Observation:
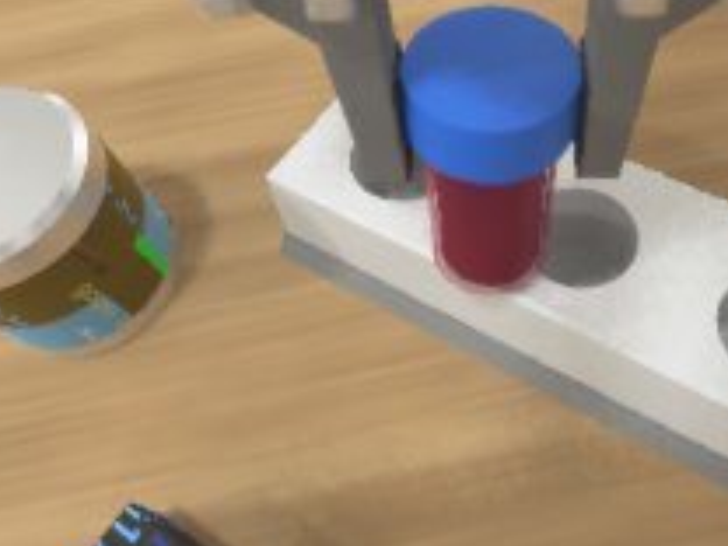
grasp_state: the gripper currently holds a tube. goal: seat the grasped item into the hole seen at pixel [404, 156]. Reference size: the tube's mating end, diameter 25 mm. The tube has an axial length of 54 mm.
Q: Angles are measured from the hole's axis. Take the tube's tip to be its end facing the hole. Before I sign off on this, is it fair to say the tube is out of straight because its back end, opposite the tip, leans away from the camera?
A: Yes
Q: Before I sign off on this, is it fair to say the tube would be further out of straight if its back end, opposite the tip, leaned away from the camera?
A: Yes
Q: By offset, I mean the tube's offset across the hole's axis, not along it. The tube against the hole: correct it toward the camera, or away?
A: away
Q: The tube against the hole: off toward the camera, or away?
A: toward the camera
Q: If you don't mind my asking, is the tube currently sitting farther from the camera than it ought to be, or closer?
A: closer
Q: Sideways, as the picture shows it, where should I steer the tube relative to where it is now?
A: Further left
